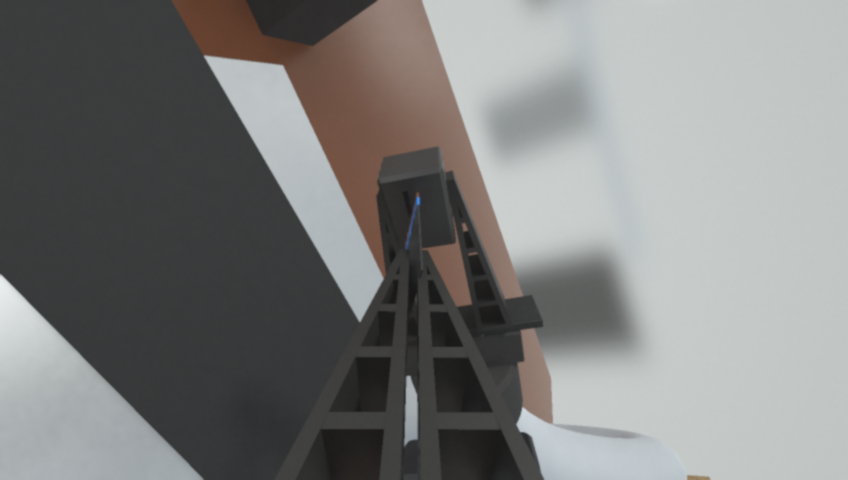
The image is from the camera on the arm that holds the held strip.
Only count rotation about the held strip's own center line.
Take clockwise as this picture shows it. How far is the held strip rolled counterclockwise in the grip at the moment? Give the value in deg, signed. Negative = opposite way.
-10
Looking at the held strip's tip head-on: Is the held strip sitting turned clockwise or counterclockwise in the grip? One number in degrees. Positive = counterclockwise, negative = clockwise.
10
